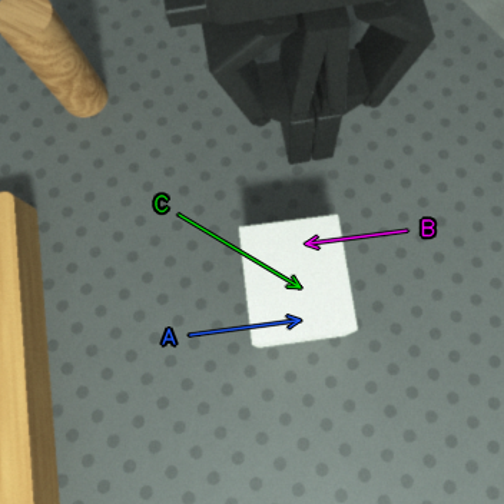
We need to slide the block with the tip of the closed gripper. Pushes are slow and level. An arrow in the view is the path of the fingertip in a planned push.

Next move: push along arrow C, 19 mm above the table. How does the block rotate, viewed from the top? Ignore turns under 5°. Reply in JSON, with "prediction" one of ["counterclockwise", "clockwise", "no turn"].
{"prediction": "clockwise"}
